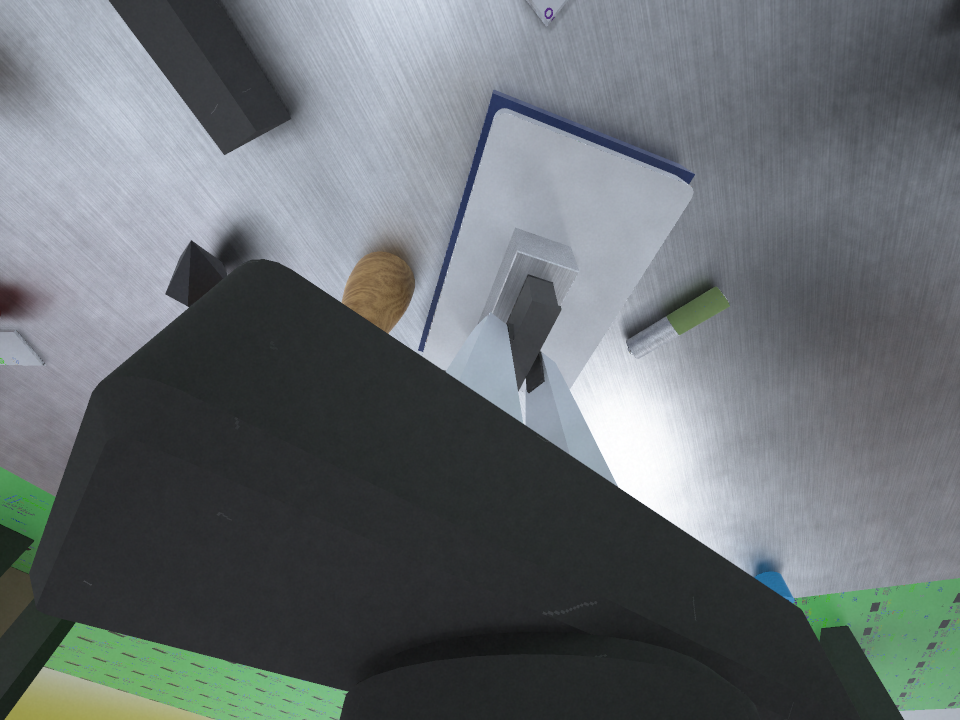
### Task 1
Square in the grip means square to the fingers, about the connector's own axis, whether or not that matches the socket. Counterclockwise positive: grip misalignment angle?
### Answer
+23°
